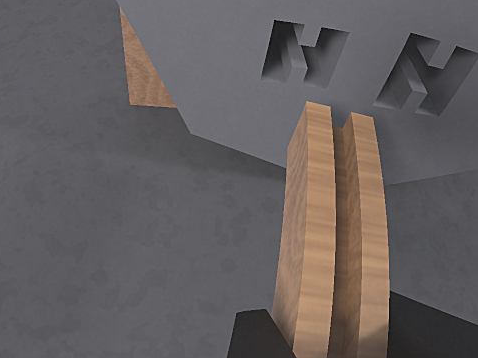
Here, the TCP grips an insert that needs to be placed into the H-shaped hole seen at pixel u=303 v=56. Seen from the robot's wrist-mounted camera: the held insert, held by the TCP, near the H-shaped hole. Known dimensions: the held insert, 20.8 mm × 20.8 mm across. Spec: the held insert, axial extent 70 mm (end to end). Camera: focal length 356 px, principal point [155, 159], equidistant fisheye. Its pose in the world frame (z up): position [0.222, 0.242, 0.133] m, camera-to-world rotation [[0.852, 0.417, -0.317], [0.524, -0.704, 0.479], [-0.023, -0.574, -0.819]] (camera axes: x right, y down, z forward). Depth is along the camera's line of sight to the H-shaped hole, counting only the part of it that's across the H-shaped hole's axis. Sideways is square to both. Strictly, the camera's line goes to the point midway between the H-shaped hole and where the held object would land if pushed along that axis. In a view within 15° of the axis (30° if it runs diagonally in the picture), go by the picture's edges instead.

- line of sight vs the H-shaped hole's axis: 40°

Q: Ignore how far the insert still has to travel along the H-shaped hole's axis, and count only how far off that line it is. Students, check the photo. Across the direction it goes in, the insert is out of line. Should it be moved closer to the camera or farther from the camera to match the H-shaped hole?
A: Closer

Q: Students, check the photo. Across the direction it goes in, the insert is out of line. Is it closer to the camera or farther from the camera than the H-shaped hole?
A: Farther

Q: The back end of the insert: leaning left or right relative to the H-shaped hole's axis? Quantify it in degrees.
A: 7° left

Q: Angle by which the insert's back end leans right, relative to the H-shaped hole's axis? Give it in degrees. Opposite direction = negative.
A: -7
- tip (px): [328, 133]
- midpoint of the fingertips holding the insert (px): [314, 309]

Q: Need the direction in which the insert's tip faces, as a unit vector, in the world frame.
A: [-0.28, 0.96, -0.01]
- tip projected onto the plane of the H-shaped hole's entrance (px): [320, 97]

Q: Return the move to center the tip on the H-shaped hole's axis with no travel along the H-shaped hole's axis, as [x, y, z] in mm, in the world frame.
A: [-9.4, -4.3, 15.5]
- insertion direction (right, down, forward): [0.12, -0.81, 0.57]
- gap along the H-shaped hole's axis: 15.0 mm
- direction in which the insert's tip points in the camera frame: [0.26, -0.79, 0.56]

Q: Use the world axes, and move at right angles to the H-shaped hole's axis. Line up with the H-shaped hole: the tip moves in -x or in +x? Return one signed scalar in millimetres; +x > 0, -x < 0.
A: -9.4

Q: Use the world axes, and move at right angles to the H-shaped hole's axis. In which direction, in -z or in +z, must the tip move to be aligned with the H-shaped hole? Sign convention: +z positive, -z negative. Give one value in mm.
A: 15.5

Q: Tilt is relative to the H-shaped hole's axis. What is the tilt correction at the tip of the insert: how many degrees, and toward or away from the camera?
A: 5° toward the camera

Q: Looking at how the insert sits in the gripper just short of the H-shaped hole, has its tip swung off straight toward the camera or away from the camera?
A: Its tip has swung 5° away from the camera.
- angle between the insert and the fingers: 44°
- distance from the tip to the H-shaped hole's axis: 18.6 mm
